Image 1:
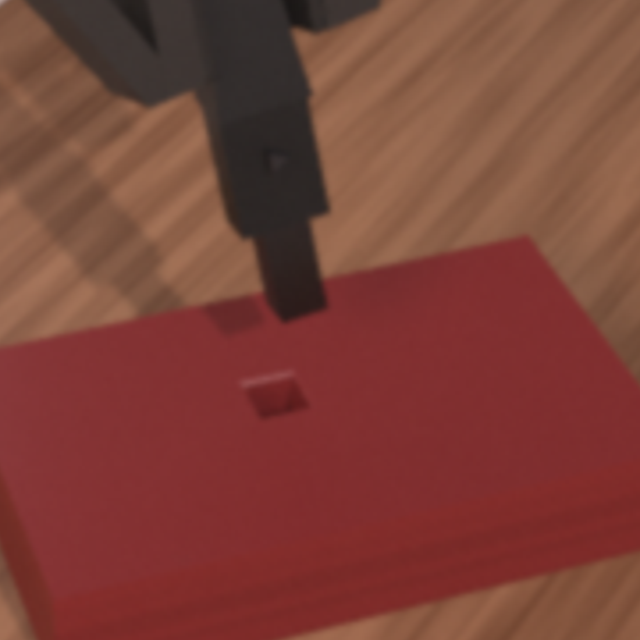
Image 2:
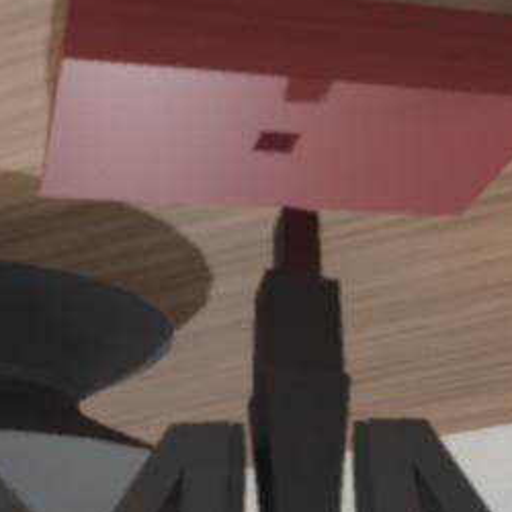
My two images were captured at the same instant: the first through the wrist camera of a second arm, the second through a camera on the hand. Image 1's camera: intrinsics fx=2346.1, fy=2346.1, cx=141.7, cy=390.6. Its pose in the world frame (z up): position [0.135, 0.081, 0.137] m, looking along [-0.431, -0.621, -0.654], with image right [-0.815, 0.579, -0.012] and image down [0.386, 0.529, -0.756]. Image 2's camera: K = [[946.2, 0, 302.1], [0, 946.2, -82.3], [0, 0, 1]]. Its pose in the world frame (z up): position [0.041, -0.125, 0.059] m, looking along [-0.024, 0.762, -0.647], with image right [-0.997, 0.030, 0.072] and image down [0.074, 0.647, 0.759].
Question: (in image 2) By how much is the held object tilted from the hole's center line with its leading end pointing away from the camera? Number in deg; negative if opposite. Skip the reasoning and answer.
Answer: 17
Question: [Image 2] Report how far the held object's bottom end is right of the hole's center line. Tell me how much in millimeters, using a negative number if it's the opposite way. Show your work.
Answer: Leading end at (295, 220), hole at (277, 142)
Gap along the axis ≈ 8.7 mm
Pushed straight in, it lands at (290, 143)
Its miss has a component of 12.9 px right
Scale that way ≈ 9.2 px/mm
Offset = 12.9 / 9.2 = 1.4 mm
Final answer: 1.4
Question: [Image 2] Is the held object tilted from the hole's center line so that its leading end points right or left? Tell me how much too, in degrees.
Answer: Right, 3°
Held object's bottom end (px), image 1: (297, 307)
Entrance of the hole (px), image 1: (277, 394)
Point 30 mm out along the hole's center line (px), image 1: (288, 86)
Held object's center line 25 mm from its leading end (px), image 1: (235, 14)
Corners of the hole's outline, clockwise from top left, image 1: (243, 383), (293, 372), (311, 405), (261, 416)
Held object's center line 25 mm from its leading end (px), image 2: (299, 470)
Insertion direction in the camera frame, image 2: [-0.07, -0.76, 0.65]
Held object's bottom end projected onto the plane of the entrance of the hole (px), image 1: (294, 390)
